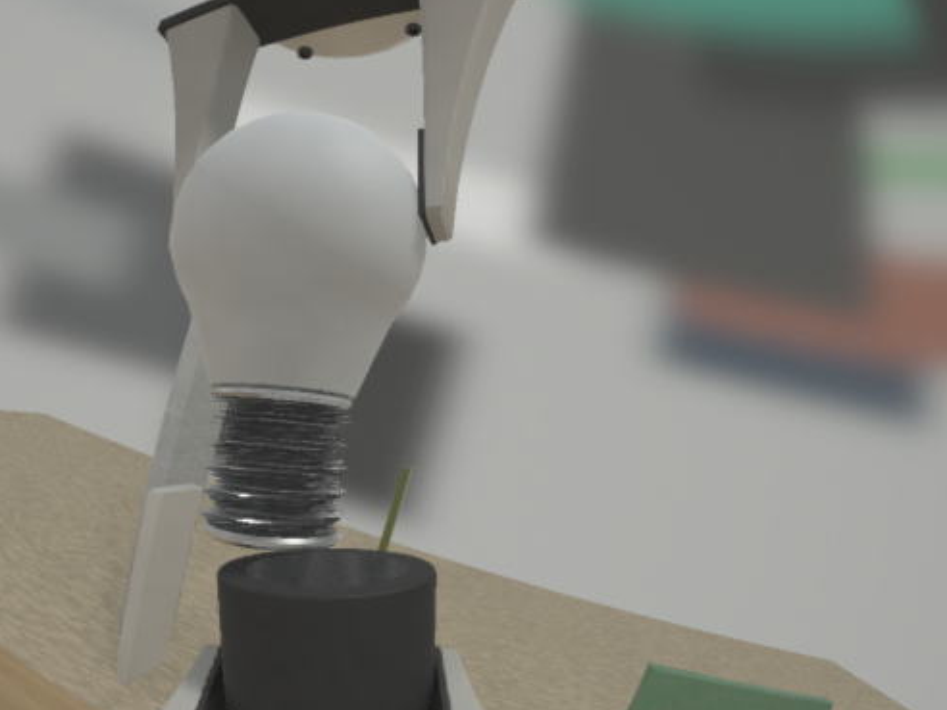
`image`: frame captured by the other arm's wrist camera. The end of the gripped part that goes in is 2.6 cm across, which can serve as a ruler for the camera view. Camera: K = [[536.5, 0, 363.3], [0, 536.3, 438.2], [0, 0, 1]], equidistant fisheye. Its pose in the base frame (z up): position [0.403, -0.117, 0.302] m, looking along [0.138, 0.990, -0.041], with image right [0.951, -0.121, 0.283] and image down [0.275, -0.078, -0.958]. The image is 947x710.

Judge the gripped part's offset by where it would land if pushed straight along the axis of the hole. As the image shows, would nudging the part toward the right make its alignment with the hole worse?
No

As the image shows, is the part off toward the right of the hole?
No

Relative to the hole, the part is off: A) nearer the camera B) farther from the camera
B

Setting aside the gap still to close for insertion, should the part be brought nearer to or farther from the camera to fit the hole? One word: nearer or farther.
nearer

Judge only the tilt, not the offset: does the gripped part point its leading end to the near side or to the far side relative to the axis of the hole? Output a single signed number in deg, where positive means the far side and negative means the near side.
+1

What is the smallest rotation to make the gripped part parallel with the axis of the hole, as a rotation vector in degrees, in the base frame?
[-1, -5, 0]

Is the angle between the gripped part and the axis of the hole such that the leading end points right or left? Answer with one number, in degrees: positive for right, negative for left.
-5

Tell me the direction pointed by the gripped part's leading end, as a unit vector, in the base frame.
[0.20, -0.08, -0.98]

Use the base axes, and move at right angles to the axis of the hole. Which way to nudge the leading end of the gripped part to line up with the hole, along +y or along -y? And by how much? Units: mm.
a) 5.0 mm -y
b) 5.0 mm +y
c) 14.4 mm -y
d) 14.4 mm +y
a

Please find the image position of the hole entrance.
(326,567)

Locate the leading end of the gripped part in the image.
(271,536)

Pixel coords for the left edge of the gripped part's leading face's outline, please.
(207,531)

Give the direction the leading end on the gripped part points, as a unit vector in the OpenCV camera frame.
[-0.08, 1.00, -0.01]

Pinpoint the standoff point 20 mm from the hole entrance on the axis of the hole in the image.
(325,451)

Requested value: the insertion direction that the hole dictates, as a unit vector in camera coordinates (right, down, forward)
[0.01, 1.00, -0.02]

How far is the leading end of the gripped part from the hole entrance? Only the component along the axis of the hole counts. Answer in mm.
4.7 mm

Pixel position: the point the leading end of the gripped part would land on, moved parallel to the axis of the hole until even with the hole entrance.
(272,562)
